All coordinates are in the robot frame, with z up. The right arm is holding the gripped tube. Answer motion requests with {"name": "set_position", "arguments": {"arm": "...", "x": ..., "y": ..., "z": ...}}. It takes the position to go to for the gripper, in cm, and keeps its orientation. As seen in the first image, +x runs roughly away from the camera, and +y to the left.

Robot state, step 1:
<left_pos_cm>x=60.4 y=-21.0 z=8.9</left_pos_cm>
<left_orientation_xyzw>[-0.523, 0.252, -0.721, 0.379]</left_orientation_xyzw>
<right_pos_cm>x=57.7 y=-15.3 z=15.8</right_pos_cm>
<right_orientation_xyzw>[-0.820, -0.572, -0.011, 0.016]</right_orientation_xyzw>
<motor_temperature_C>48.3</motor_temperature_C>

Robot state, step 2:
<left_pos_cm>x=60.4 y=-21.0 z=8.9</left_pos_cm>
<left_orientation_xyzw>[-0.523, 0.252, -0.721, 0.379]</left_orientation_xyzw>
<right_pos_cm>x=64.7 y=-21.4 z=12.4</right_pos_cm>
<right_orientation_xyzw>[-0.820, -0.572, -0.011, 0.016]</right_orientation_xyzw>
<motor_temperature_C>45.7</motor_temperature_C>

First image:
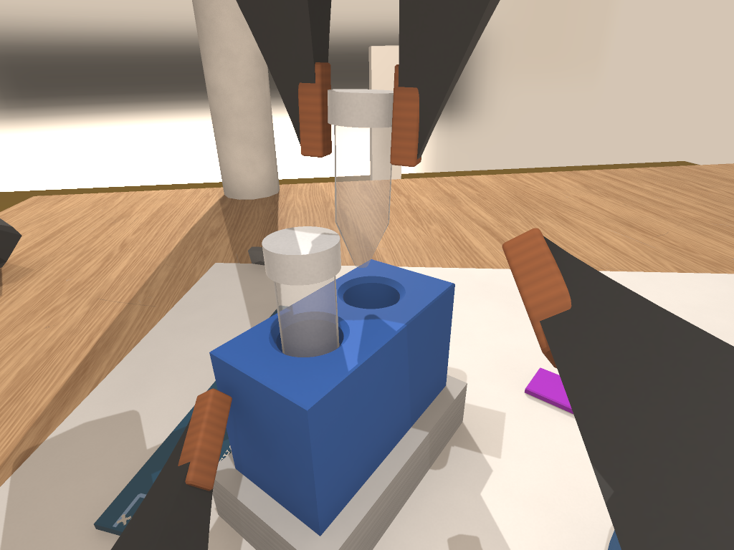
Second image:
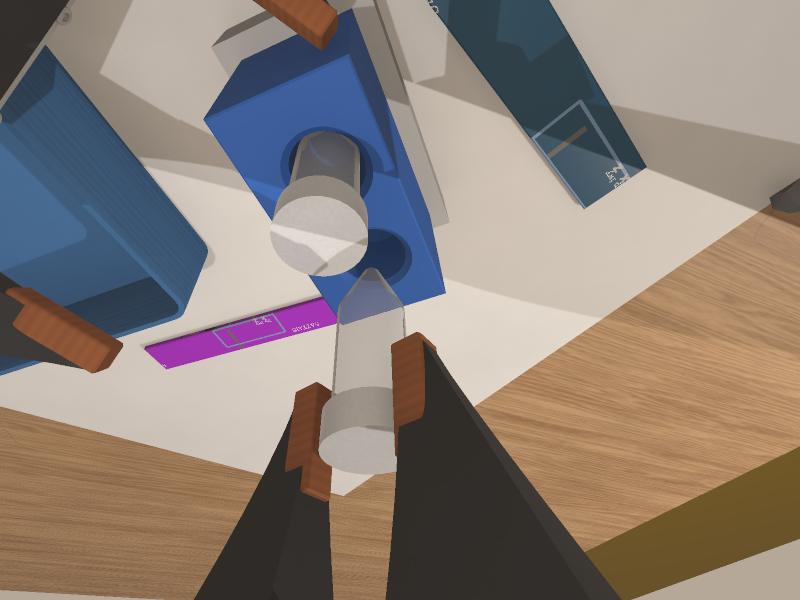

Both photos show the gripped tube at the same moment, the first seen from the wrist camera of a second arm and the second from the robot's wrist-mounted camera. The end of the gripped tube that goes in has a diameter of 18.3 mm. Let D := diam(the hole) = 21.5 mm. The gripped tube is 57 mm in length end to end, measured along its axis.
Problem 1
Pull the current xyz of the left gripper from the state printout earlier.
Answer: x=60.4 y=-21.0 z=8.9

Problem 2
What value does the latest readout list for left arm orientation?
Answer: [-0.523, 0.252, -0.721, 0.379]

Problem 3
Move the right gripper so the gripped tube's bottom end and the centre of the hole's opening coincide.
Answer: {"name": "set_position", "arguments": {"arm": "right", "x": 65.0, "y": -21.7, "z": 11.2}}

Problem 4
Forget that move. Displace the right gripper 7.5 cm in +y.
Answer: {"name": "set_position", "arguments": {"arm": "right", "x": 64.7, "y": -13.9, "z": 12.4}}
